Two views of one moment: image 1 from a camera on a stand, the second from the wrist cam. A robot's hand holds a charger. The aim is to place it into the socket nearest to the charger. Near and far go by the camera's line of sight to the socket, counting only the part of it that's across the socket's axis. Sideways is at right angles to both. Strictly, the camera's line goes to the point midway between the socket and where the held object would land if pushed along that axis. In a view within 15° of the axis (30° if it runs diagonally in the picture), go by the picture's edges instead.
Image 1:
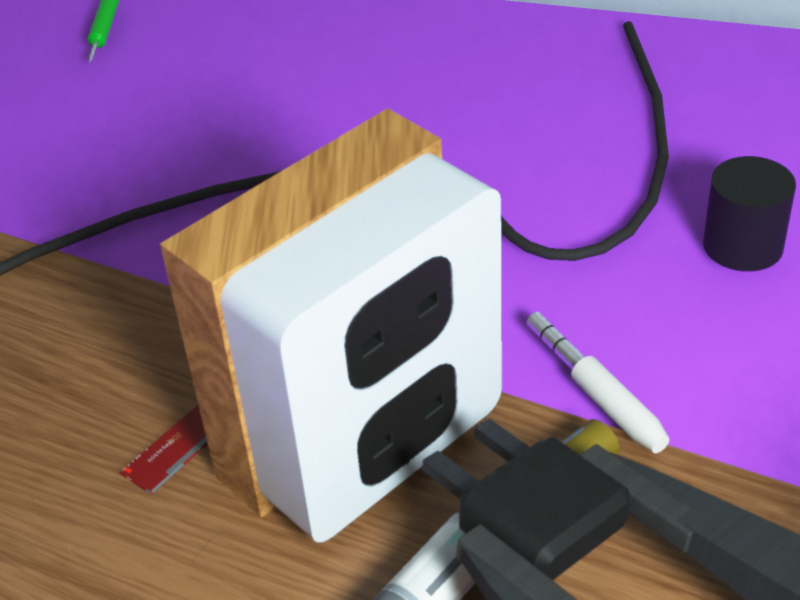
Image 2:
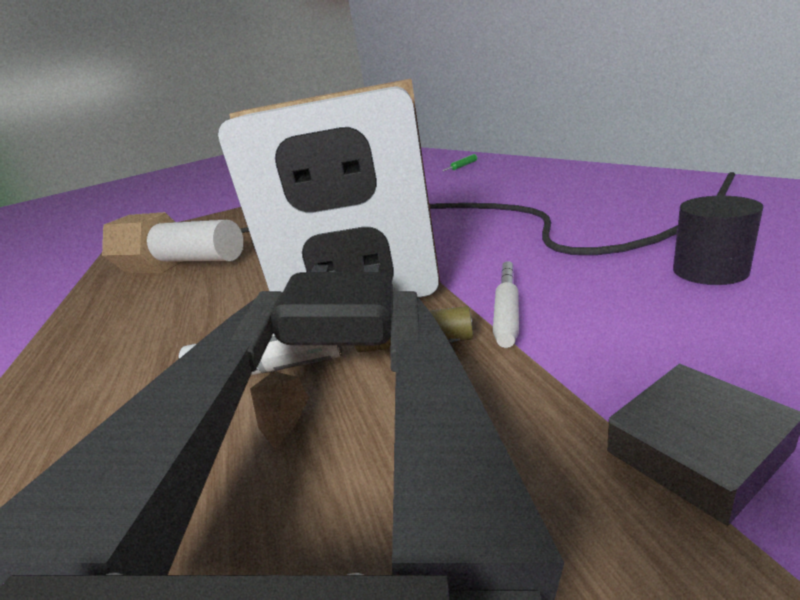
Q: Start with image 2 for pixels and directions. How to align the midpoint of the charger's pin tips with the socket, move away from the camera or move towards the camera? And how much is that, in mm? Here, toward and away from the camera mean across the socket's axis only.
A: away, 5 mm
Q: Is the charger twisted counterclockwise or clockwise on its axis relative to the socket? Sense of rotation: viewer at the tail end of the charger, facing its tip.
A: clockwise
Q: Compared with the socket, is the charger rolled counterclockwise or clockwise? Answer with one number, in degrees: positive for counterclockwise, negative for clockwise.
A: -10
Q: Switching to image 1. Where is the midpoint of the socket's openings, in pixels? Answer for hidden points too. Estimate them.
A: [409, 425]
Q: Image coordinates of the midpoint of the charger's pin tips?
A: [455, 442]
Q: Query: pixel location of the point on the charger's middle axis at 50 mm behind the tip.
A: [584, 538]
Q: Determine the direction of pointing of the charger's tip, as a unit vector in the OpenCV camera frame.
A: [-0.69, -0.47, 0.55]
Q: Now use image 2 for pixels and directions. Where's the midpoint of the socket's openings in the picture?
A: [348, 263]
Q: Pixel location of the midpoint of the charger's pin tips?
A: [346, 269]
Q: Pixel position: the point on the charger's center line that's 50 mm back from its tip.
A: [331, 327]
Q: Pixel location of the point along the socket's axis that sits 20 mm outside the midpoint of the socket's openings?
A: [343, 281]
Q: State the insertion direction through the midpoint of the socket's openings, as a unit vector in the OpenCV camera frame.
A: [0.00, -0.46, 0.89]
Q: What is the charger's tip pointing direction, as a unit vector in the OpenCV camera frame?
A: [0.00, -0.46, 0.89]
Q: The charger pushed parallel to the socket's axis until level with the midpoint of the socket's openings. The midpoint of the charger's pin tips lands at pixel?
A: [350, 254]
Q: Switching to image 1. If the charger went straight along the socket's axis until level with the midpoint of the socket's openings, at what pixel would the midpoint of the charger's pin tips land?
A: [413, 411]
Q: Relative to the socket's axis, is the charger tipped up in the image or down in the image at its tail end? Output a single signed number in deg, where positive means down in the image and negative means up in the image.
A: 0
